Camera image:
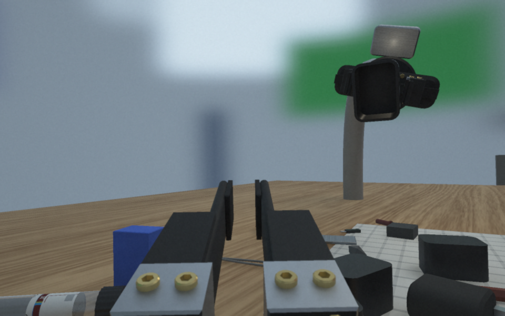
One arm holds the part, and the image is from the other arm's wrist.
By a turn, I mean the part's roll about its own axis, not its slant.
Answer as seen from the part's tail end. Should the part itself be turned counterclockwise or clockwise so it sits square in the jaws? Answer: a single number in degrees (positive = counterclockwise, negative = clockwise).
16.3

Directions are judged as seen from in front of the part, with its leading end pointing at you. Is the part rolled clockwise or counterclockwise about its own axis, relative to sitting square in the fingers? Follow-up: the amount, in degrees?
counterclockwise, 16.3 degrees
